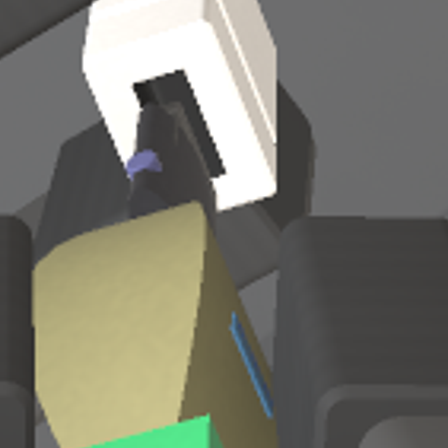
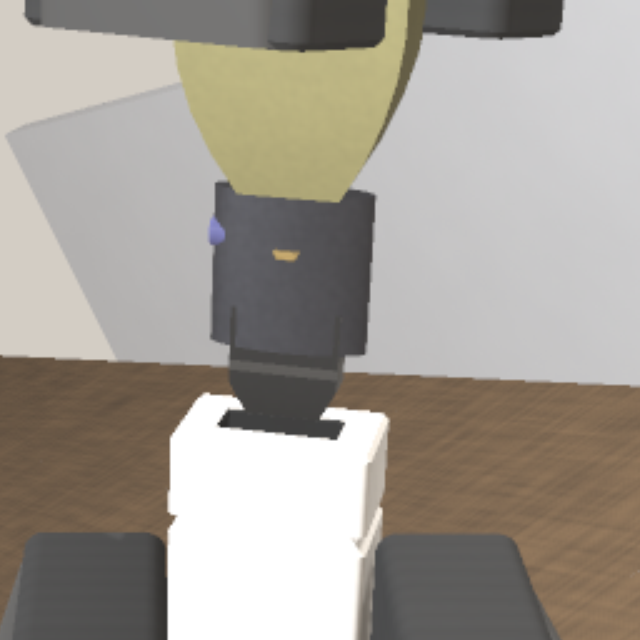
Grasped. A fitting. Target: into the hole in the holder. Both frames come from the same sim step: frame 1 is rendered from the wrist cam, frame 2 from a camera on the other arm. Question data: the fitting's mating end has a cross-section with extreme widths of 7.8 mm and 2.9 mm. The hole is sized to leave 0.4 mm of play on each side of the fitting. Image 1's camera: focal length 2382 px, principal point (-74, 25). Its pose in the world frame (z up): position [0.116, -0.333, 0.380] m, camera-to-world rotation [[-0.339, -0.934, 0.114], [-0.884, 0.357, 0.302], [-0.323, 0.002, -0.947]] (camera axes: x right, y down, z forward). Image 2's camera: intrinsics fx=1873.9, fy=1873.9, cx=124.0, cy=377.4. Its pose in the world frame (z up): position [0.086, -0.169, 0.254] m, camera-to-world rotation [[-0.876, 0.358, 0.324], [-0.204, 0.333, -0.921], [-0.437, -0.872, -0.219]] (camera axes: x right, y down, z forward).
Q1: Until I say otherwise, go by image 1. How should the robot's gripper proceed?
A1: It's lined up and straight, so guide it straight in.
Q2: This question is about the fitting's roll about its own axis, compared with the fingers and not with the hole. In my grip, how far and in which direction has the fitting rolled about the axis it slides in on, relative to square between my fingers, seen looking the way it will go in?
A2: 22° counterclockwise
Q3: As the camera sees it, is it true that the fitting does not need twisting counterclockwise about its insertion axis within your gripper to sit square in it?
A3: Yes
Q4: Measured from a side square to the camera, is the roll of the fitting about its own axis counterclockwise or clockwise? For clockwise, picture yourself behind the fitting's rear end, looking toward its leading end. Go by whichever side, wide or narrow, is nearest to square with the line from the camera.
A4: counterclockwise
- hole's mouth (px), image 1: (179, 129)
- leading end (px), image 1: (179, 138)
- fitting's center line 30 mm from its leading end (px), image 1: (159, 381)
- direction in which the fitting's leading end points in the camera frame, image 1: [0.13, -0.43, 0.89]
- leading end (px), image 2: (284, 411)
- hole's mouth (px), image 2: (281, 423)
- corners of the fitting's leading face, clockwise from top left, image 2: (250, 403), (323, 411), (318, 420), (245, 412)
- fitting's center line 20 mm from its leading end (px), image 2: (296, 141)
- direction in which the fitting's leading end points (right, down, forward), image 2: [-0.01, 0.94, 0.35]
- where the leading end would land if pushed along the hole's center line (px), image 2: (283, 424)
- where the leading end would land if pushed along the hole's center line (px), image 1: (180, 131)
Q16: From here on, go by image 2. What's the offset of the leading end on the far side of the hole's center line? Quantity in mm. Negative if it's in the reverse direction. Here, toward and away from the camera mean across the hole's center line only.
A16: 0
